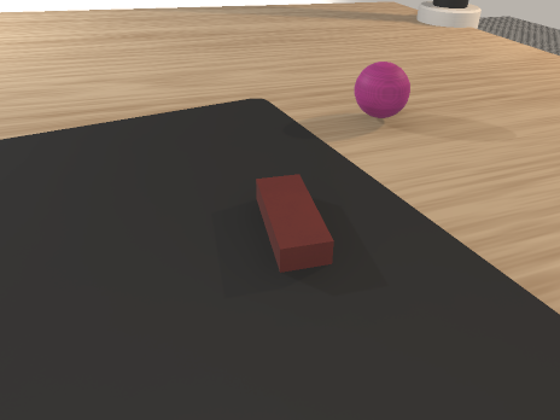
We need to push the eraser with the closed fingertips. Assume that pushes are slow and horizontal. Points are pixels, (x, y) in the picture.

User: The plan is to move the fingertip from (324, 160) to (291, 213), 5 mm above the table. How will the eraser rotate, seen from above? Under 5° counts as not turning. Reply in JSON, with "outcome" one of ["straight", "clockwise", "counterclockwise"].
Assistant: {"outcome": "counterclockwise"}
